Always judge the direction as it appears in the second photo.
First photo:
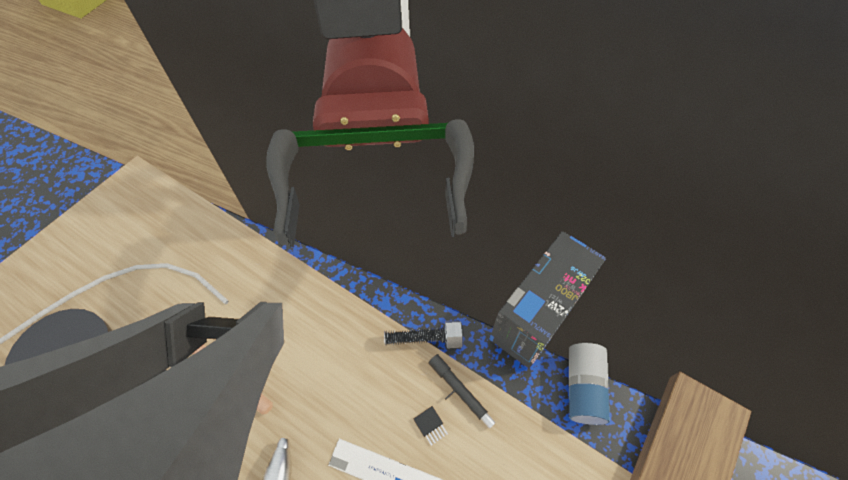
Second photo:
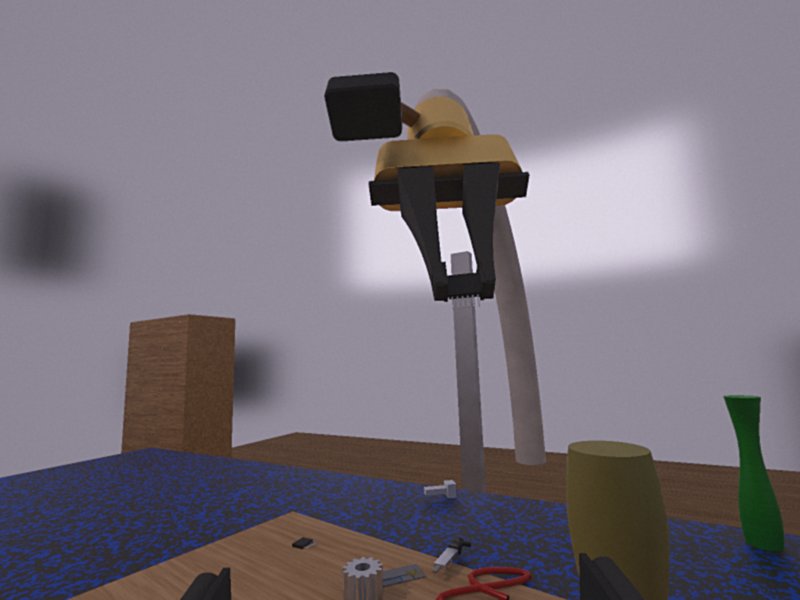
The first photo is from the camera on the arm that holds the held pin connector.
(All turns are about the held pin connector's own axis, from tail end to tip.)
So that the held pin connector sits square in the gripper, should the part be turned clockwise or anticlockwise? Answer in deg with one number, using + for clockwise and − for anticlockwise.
+5.1
